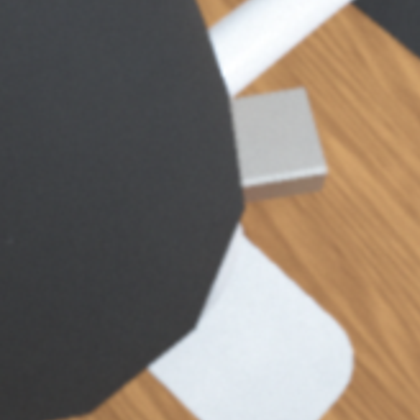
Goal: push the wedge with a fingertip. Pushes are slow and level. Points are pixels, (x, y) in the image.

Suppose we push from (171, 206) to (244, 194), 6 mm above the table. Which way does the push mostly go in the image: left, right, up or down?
right

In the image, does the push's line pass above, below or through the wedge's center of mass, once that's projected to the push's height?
Below it

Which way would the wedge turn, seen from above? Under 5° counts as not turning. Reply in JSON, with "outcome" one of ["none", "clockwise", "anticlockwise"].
{"outcome": "anticlockwise"}
